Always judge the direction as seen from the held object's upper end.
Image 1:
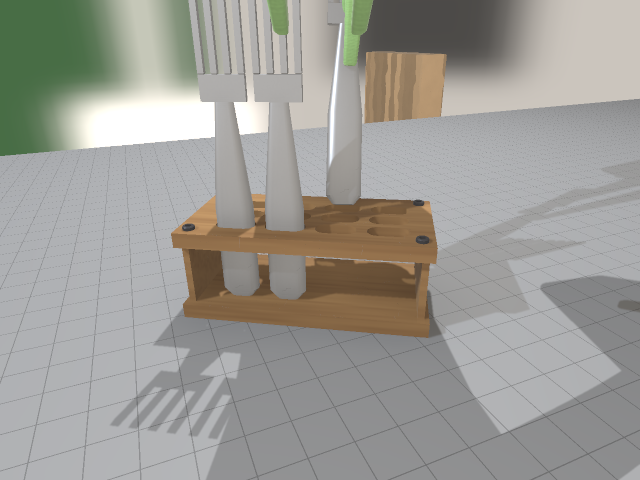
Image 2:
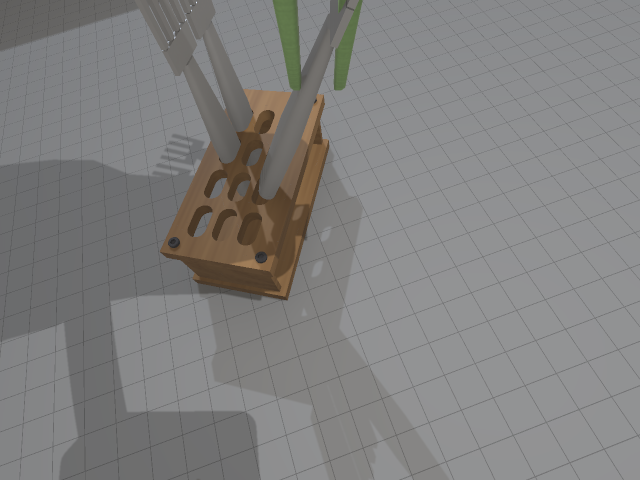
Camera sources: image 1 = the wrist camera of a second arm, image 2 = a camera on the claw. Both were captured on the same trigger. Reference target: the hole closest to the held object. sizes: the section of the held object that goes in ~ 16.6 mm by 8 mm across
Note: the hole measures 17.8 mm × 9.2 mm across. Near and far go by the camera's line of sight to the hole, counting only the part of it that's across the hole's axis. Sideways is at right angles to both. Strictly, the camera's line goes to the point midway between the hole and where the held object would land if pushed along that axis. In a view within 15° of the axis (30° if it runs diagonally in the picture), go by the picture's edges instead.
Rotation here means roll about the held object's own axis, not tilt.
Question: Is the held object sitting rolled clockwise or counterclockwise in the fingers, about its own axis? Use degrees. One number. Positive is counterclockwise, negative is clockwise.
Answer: -1
